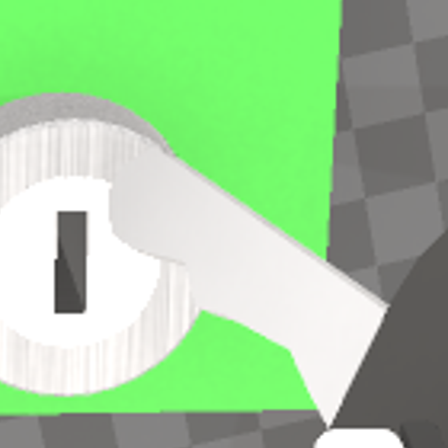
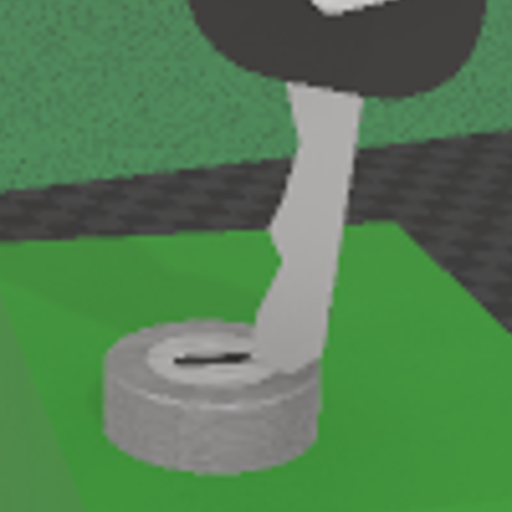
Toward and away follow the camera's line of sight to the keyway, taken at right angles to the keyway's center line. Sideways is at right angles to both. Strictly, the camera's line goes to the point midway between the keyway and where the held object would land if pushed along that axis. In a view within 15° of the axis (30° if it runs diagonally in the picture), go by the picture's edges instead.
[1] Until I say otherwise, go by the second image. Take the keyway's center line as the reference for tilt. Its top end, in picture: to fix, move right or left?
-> left
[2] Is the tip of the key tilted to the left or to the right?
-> The tip is tilted to the left.
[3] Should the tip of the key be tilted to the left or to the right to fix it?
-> The tip should be tilted to the right.
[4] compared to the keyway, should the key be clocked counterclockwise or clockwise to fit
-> counterclockwise
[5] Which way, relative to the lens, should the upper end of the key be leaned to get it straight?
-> Away from the lens
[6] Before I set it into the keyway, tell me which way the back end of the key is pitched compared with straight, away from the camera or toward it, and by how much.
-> Toward the camera by 13°
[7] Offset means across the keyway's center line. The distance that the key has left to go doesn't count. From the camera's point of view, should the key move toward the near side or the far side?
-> Toward the far side.
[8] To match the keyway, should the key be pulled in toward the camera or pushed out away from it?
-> Pushed out
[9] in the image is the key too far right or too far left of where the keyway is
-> too far right
